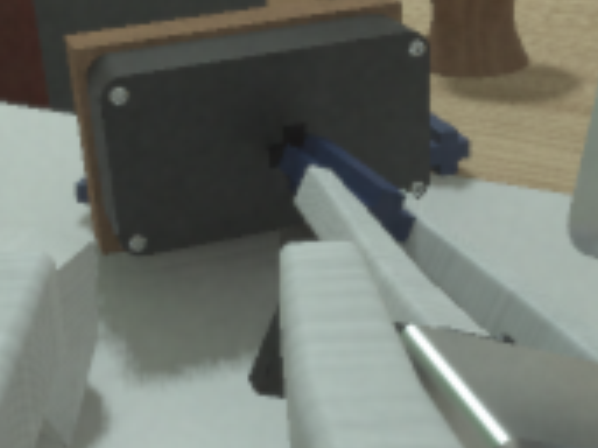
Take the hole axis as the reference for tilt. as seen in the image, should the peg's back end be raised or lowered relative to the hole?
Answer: it should be lowered.
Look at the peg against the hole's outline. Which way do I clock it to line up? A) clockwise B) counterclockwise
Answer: B
